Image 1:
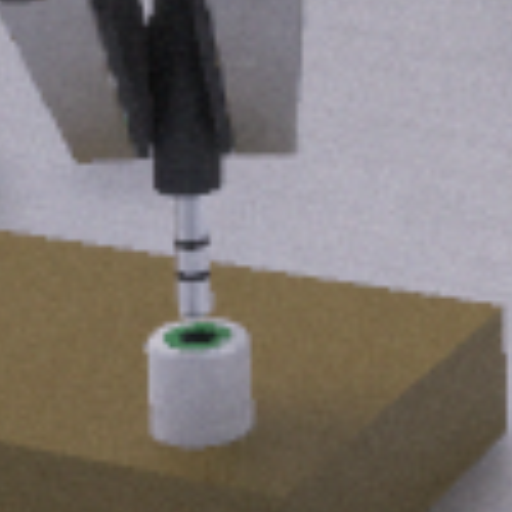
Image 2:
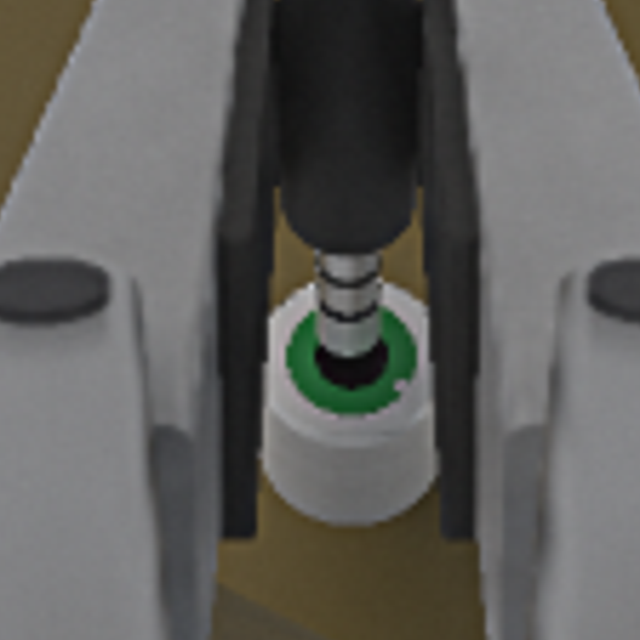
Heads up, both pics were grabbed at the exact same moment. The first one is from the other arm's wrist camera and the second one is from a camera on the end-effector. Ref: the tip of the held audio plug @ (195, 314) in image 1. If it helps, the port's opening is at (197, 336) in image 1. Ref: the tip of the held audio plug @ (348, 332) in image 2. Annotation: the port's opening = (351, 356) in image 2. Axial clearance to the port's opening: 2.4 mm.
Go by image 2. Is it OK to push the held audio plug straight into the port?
Yes. It's lined up and straight, so guide it straight in.
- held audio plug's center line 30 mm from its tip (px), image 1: (181, 35)
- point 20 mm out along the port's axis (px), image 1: (189, 153)
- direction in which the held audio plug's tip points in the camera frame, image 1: [0.02, 0.98, 0.20]
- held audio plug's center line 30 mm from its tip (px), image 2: (348, 19)
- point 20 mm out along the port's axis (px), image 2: (352, 163)
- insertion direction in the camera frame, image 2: [0.00, 0.66, 0.75]
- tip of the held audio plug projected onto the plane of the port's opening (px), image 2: (348, 353)
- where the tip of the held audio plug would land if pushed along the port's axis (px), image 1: (196, 336)
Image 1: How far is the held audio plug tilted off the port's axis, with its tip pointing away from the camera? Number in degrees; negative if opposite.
0
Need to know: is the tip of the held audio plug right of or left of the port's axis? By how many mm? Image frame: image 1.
left, 0.2 mm
